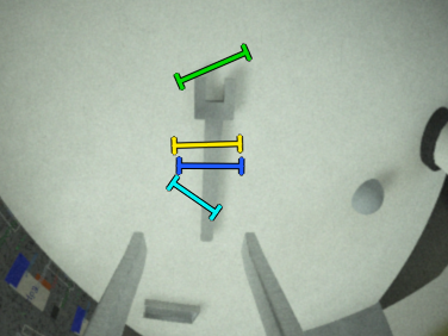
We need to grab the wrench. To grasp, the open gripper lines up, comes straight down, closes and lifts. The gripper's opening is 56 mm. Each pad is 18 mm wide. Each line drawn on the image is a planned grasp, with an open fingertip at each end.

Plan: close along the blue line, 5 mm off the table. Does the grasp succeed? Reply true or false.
true
